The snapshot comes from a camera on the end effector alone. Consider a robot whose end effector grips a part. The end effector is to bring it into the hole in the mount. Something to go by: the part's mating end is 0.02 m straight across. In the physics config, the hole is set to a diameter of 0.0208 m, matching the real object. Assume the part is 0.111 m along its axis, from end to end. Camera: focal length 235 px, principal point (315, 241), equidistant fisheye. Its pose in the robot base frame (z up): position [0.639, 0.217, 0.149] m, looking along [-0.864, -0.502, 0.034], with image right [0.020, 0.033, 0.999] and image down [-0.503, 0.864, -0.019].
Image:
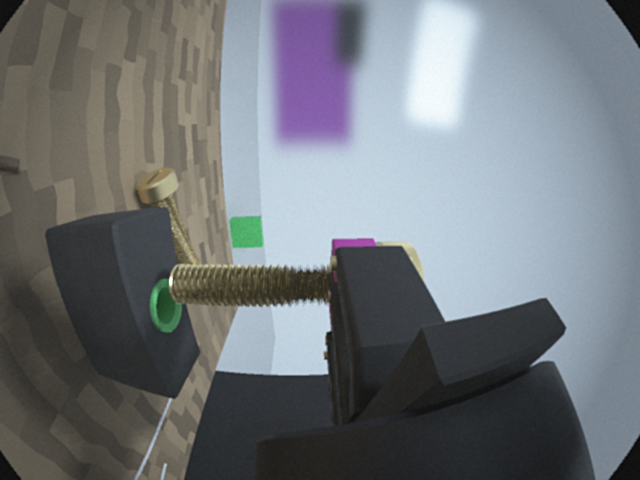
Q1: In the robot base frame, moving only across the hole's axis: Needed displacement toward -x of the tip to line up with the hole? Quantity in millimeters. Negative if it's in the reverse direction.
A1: 13

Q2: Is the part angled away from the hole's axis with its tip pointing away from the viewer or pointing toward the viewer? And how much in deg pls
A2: 0.0 deg

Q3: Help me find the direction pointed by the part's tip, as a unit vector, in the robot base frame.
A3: [0.00, 0.00, -1.00]

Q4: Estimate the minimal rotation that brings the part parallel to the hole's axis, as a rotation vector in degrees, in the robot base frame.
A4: [0, 0, 0]

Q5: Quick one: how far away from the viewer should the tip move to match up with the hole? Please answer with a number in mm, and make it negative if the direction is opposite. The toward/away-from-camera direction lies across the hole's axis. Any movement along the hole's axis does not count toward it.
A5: 10

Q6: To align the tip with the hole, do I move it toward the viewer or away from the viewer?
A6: Away

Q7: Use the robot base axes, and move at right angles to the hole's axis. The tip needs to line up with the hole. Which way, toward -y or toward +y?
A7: +y

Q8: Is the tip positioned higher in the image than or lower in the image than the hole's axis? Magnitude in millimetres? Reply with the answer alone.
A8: 12 mm higher

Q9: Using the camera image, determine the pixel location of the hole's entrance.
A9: (168, 305)

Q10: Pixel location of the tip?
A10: (178, 283)

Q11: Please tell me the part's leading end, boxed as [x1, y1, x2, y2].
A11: [168, 265, 186, 301]

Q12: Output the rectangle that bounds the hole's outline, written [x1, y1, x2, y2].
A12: [158, 287, 178, 324]

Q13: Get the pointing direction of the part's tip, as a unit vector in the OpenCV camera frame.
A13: [-1.00, 0.02, -0.03]

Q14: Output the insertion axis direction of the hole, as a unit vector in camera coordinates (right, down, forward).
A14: [-1.00, 0.02, -0.03]

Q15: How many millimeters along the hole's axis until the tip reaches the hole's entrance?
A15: 12 mm

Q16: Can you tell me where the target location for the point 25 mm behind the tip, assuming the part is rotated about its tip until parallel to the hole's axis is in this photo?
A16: (223, 285)

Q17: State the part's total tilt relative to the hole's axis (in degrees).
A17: 0.0
